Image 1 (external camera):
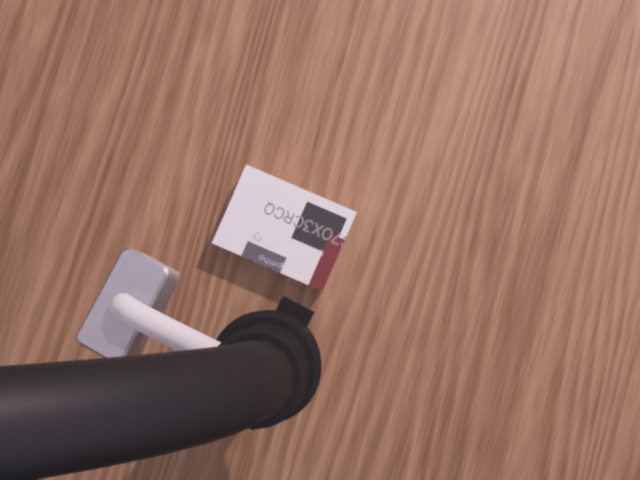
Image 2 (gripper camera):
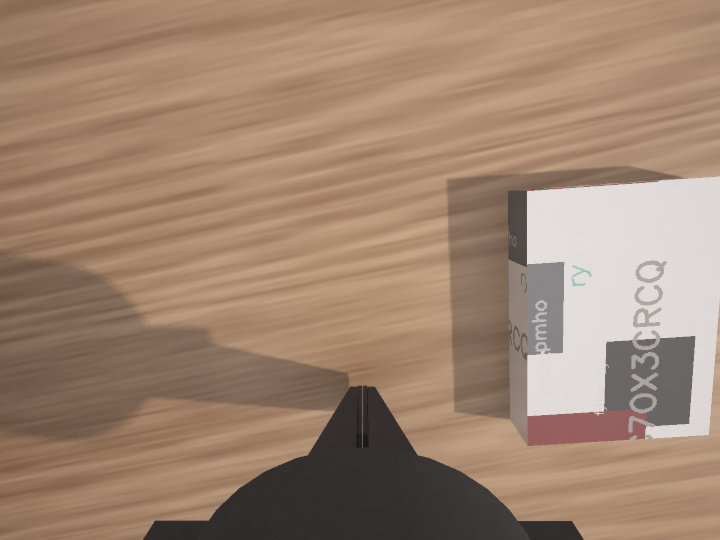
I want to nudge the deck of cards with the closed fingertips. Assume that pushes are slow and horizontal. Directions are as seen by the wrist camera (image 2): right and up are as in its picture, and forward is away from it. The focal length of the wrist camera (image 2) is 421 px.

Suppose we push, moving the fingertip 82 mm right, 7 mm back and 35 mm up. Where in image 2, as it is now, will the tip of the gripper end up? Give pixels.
(587, 313)

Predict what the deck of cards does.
It slides along with almost no turn.
